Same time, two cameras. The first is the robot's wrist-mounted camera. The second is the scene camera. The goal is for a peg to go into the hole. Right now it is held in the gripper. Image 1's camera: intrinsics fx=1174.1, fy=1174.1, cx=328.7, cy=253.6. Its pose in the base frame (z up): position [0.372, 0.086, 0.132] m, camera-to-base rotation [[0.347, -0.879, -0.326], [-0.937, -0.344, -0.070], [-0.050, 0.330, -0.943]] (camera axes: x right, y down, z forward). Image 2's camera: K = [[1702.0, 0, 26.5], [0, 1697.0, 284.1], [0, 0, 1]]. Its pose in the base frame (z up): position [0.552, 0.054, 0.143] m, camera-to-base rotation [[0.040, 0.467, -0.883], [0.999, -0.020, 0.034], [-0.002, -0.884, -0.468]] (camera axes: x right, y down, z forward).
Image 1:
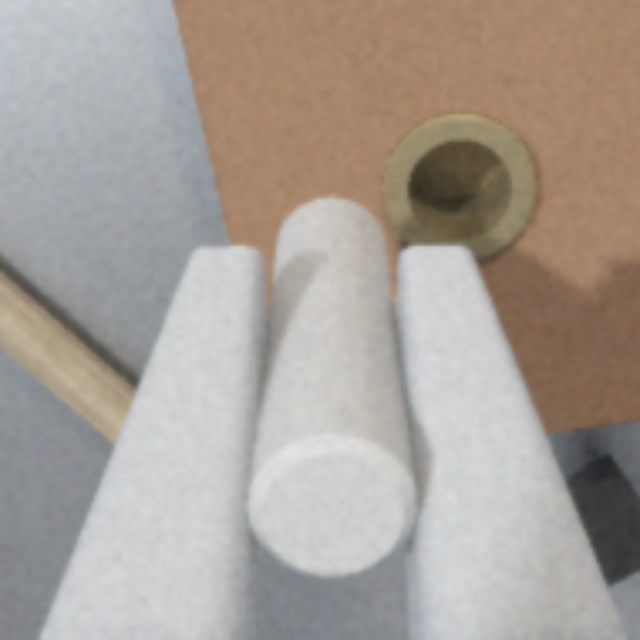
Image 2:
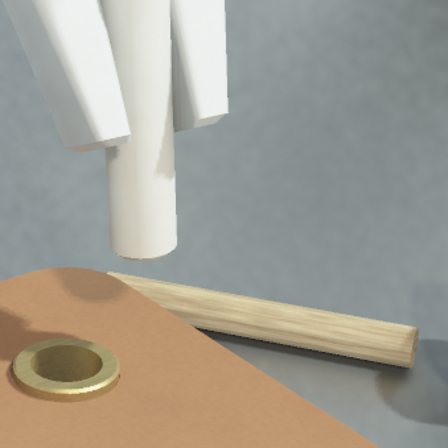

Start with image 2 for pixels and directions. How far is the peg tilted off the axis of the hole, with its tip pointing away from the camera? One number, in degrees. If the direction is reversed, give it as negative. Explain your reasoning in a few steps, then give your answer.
Tip at (143, 248)
30 mm back along its center line: (135, 45)
If it were straight, that would be at (150, 46)
The difference has a component of 1.6 px away from the camera
At about 2.58 px/mm, that's 1.6 / 2.58 = 0.6 mm
Its tail end leans asin(0.6 / 30) = 1° that way, so its tip points towards the camera
Answer: -1
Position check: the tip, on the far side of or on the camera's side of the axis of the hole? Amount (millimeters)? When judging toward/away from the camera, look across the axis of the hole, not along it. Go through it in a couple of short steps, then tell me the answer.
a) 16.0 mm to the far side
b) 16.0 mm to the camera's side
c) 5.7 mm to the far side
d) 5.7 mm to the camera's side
Image 2: tip at (143, 248), hole at (66, 363)
Image 1: tip at (331, 245), hole at (459, 190)
Let g be the gap along the axis, d the offset away from image 2's camera, and s the offset to the right in image 2
s ≈ 10.5 mm
In image 2 it looks 16.2 mm out along the axis: 0.86 g + 0.51 d - 0.01 s = 16.2
In image 1 it looks -11.8 mm across the axis (right is positive): -0.62 d - 0.79 s = -11.8
Solving: g = 15.6 mm, d = 5.7 mm
Answer: c
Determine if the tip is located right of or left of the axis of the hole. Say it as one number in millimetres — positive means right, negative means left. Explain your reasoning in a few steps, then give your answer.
Tip at (143, 248), hole at (66, 363)
Gap along the axis ≈ 15.6 mm
Pushed straight in, it lands at (140, 344)
Its miss has a component of 73.4 px right
Scale that way ≈ 6.98 px/mm
Offset = 73.4 / 6.98 = 10.5 mm
Answer: 10.5
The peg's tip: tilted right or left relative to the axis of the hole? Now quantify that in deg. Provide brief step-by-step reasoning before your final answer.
Tip at (143, 248)
30 mm back along its center line: (135, 45)
If it were straight, that would be at (150, 46)
The difference has a component of 14.9 px left
At about 7.56 px/mm, that's 14.9 / 7.56 = 2.0 mm
Its tail end leans asin(2.0 / 30) = 4° that way, so its tip points right
Answer: right, 4°
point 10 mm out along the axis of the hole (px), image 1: (465, 221)
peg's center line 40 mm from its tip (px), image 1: (332, 509)
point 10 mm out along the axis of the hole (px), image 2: (67, 301)
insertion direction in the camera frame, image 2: [0.00, 0.88, 0.47]
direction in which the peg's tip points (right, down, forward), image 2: [0.07, 0.89, 0.45]
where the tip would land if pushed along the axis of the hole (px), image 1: (339, 195)
